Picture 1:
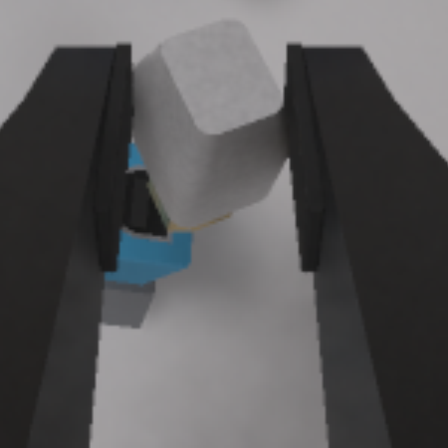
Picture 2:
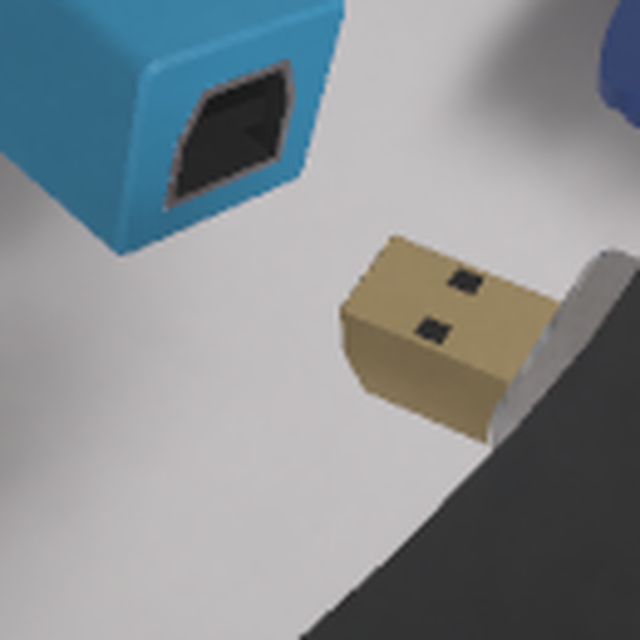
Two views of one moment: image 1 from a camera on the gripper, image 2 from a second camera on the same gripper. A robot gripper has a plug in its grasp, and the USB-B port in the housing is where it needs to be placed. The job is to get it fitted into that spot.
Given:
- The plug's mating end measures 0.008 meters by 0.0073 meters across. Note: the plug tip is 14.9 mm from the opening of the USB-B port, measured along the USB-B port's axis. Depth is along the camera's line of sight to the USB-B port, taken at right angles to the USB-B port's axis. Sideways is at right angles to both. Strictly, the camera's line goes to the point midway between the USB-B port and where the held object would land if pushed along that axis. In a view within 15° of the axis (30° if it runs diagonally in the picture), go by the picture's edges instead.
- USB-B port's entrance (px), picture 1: (142, 201)
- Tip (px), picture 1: (186, 198)
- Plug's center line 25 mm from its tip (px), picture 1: (215, 96)
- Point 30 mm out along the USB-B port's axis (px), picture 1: (245, 138)
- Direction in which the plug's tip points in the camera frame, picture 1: [-0.12, 0.44, 0.89]
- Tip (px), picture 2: (381, 305)
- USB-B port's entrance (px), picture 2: (235, 131)
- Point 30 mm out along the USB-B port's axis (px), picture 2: (603, 447)
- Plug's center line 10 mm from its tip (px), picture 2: (528, 367)
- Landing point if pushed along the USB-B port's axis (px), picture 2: (199, 147)
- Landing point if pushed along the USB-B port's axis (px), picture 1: (142, 222)

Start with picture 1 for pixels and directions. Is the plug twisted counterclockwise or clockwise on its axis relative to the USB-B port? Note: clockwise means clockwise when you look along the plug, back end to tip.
Counterclockwise

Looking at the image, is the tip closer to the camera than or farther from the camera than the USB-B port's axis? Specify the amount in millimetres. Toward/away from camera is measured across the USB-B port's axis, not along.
Closer, 1.5 mm

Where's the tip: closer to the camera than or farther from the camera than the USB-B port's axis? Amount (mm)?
Closer, 1.5 mm

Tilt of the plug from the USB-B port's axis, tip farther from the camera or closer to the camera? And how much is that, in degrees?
Farther, 10°

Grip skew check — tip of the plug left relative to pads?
Yes

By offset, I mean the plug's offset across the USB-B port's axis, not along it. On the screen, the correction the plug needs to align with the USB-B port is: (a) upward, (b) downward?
(a) upward

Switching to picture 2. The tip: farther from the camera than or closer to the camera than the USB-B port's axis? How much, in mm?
Closer, 1.7 mm

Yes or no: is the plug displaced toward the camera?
Yes
